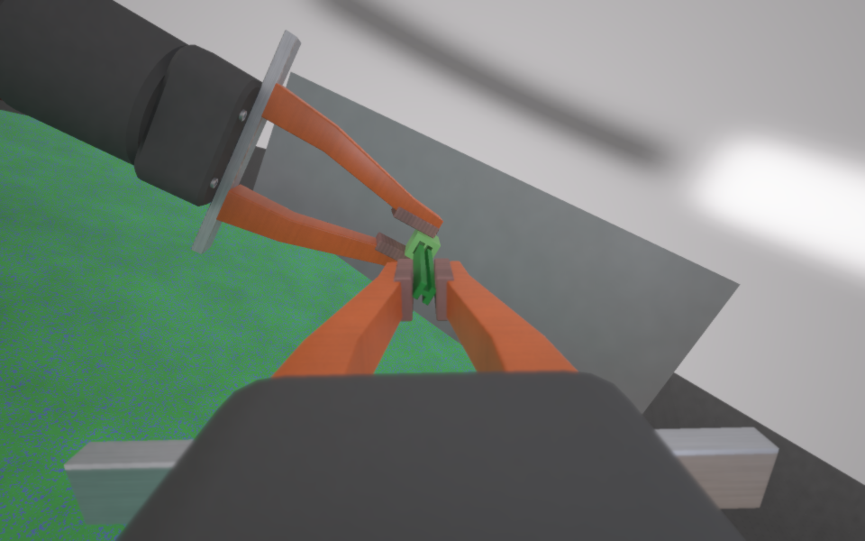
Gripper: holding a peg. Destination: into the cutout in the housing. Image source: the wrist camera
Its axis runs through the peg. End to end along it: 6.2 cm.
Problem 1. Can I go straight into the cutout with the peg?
Yes. It's lined up and straight, so slide it straight in.

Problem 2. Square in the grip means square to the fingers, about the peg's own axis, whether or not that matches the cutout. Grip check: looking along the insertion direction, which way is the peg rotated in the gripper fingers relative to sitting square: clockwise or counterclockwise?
Clockwise

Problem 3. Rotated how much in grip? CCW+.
-31°

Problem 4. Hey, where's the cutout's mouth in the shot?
(422, 250)

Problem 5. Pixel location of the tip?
(422, 253)

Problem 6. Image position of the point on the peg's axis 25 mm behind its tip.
(423, 266)

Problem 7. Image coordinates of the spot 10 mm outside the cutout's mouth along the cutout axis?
(422, 255)

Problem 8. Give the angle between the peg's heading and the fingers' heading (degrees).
1

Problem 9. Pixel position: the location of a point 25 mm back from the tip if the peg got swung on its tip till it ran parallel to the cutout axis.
(422, 266)

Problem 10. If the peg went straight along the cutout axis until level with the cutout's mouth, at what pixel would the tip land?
(422, 250)

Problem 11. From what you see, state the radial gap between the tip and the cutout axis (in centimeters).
0.03

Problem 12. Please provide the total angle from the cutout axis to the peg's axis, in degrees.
0
